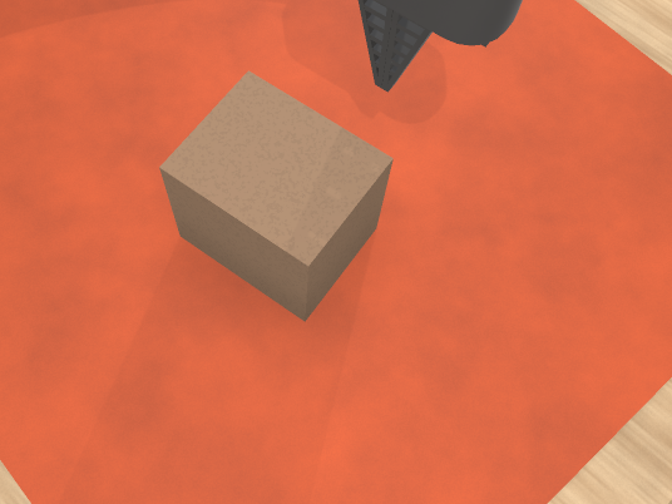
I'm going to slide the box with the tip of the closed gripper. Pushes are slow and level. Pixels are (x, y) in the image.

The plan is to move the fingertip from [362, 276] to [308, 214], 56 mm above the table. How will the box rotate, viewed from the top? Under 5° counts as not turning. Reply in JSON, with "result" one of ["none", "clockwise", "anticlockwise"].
{"result": "none"}
